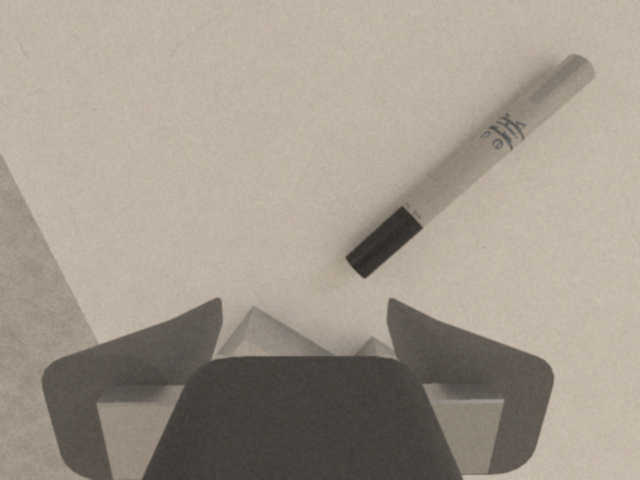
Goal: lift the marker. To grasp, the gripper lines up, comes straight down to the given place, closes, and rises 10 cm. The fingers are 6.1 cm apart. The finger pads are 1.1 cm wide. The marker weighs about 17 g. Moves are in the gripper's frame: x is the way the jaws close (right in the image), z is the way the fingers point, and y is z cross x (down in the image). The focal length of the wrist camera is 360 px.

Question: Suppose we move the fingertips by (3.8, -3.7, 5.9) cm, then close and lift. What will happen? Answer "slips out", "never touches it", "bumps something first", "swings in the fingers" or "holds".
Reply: bumps something first

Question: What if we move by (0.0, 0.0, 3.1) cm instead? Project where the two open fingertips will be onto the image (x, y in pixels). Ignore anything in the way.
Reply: (237, 275) and (372, 276)

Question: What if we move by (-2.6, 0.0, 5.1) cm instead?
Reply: (193, 258) and (315, 259)

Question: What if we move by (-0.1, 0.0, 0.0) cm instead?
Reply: (219, 310) and (383, 310)

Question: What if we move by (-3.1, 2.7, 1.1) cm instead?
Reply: (157, 355) and (304, 354)
